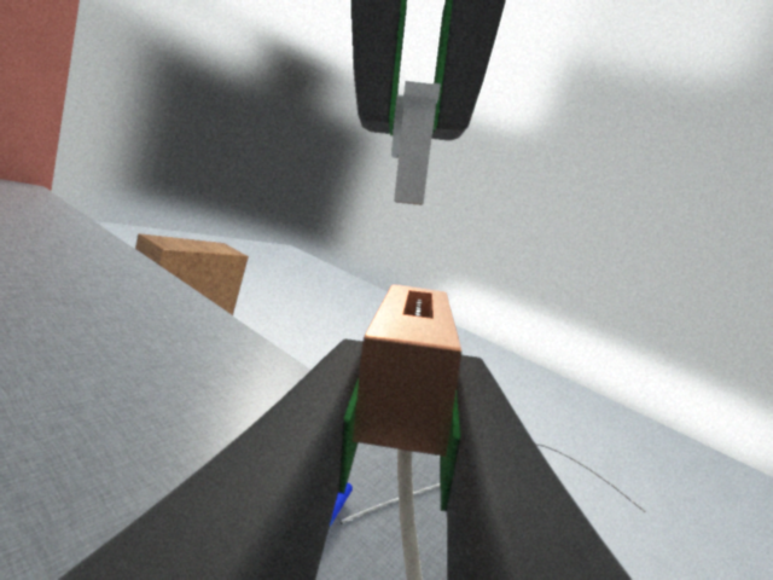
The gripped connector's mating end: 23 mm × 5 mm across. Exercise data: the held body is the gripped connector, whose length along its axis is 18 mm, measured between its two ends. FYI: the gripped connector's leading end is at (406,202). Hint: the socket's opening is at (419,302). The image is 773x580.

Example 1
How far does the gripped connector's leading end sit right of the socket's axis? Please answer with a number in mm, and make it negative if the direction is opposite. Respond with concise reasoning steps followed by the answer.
Leading end at (406,202), socket at (419,302)
Gap along the axis ≈ 18.8 mm
Pushed straight in, it lands at (395,296)
Its miss has a component of 24.1 px left
Scale that way ≈ 4.97 px/mm
Offset = 24.1 / 4.97 = 4.8 mm
Final answer: -4.8
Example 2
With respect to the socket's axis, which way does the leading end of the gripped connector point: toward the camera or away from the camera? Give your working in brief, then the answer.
If it were straight, the gripped connector would be seen about 92° from end-on
It's seen about 89° from end-on
Its rear end leans 92 - 89 = 3° toward the camera, so its leading end points away from the camera
Final answer: Away
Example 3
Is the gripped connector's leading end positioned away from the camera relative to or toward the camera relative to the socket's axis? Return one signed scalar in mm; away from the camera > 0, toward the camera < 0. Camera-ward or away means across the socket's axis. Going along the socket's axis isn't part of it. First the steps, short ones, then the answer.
Leading end at (406,202), socket at (419,302)
Gap along the axis ≈ 18.8 mm
Pushed straight in, it lands at (395,296)
Its miss has a component of 3.1 px away from the camera
Scale that way ≈ 1.03 px/mm
Offset = 3.1 / 1.03 = 3.0 mm
Final answer: +3.0
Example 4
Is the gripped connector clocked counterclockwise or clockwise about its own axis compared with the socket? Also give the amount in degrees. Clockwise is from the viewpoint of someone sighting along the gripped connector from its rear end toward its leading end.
Counterclockwise, 5 degrees
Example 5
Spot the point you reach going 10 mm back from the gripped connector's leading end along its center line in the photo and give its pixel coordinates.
(412,149)
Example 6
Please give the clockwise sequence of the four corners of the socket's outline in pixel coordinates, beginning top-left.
(408,289), (432,292), (433,319), (401,314)
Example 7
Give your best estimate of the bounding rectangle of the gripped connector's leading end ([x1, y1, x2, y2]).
[393, 200, 423, 205]
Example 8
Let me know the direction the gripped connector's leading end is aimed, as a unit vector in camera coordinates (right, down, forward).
[-0.10, 0.97, 0.23]
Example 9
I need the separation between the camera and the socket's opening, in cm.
7.7 cm
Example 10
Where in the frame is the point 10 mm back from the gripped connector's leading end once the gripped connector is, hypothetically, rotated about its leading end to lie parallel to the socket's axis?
(412,149)
